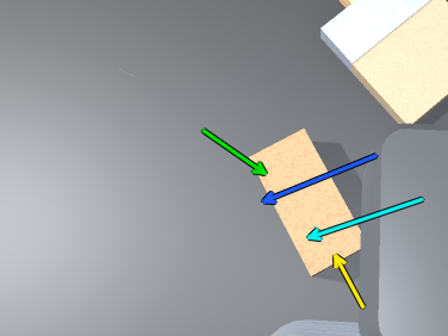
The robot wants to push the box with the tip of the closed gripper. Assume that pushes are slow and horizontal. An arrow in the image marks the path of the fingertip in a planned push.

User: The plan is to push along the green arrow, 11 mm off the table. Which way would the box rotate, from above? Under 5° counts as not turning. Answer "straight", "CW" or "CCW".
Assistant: straight
